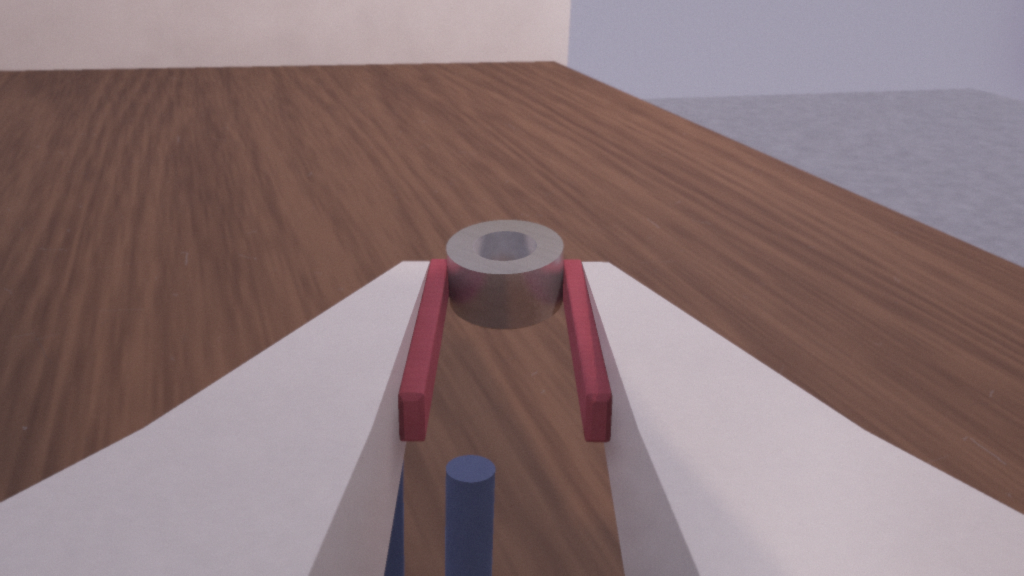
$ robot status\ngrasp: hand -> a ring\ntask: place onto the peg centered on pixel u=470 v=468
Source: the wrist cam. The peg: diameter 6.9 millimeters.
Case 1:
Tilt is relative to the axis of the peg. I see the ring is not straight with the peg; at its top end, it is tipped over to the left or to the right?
It is tipped to the left.
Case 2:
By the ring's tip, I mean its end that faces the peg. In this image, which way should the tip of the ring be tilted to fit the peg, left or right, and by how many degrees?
Left, 3 degrees
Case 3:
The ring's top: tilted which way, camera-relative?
Toward the camera.
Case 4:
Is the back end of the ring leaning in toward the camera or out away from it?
toward
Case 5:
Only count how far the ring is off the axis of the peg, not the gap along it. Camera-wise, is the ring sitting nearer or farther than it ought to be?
nearer
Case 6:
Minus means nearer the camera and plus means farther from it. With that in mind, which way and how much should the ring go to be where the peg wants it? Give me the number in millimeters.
+8 mm
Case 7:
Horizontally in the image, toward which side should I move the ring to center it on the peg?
The left.
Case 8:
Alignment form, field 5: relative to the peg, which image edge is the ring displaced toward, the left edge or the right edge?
Right edge
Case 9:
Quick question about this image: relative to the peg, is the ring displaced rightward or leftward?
It's displaced rightward.
